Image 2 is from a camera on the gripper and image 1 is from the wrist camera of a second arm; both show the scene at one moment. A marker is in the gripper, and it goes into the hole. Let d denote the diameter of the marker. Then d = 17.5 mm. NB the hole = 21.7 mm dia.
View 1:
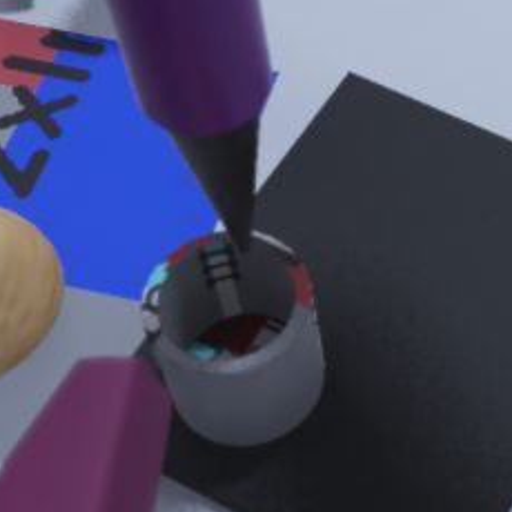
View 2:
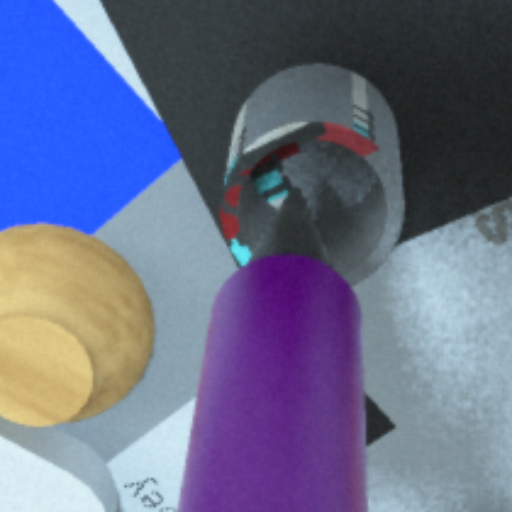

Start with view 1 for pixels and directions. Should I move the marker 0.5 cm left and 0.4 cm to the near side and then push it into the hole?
Yes. It's already straight, so go ahead.
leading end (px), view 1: (244,248)
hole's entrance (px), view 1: (226,299)
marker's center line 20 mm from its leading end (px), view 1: (226,173)
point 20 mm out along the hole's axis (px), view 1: (207,229)
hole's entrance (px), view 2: (311,213)
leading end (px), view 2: (295,192)
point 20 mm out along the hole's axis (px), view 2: (309,272)
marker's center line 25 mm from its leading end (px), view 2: (289,269)
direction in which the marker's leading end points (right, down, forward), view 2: [0.08, -0.59, 0.80]
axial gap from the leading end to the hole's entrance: 0.7 cm
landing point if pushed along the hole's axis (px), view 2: (296,175)
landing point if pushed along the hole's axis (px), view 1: (250,270)
